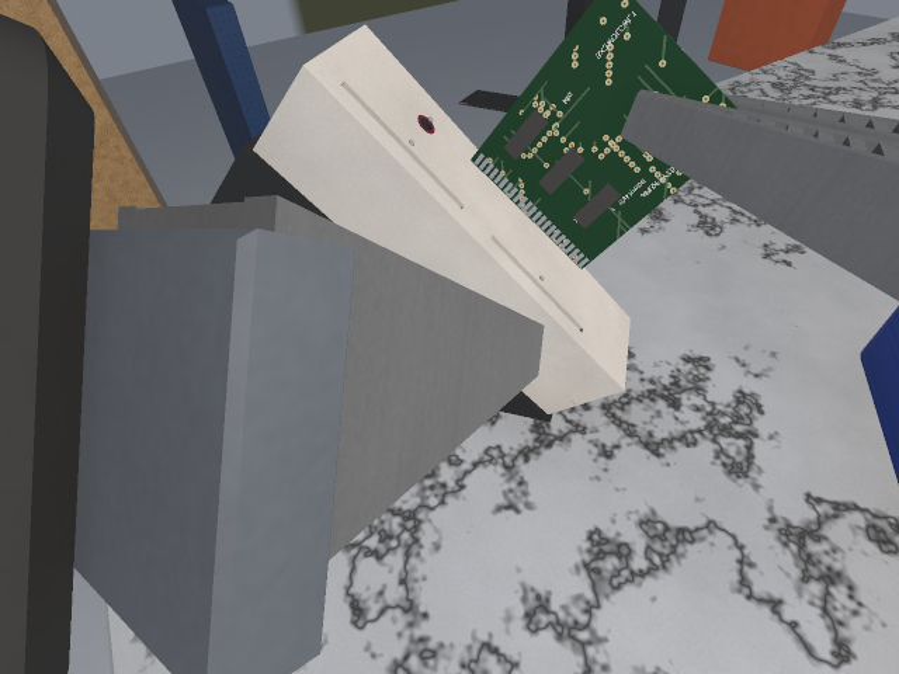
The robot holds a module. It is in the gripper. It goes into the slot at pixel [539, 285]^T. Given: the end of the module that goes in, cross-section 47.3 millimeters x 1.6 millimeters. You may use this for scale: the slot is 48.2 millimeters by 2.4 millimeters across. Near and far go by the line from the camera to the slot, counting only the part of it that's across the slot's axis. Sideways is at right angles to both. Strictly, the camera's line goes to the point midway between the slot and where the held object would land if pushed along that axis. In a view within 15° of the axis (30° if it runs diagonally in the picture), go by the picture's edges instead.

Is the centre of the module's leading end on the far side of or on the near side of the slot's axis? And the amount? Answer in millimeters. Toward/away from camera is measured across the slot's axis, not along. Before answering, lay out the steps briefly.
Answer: Leading end at [527, 214], slot at [539, 285]
Gap along the axis ≈ 13.7 mm
Pushed straight in, it lands at [495, 237]
Its miss has a component of 12.7 px to the near side
Scale that way ≈ 1.59 px/mm
Offset = 12.7 / 1.59 = 8.0 mm
Final answer: near side, 8.0 mm
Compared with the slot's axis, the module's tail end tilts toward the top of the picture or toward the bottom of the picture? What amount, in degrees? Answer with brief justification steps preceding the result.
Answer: Leading end at [527, 214]
50 mm back along its center line: [667, 70]
If it were straight, that would be at [688, 102]
The difference has a component of 39.9 px toward the top of the picture
At about 4.27 px/mm, that's 39.9 / 4.27 = 9.3 mm
Its tail end leans asin(9.3 / 50) = 11° that way, so its leading end points toward the bottom of the picture
Final answer: up, 11°
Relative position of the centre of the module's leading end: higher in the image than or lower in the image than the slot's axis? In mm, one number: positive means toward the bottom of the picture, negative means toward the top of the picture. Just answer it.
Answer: -21.4
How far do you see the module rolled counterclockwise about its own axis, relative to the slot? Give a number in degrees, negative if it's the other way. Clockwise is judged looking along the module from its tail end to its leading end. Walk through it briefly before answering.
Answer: Across its leading end, its midline runs from [472, 160] to [580, 267]
Matched to the slot, that would run from [467, 165] to [582, 260]
So it's rolled about 13° clockwise
Final answer: -13
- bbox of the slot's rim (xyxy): [490, 234, 582, 332]
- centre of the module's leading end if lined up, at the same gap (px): [572, 267]
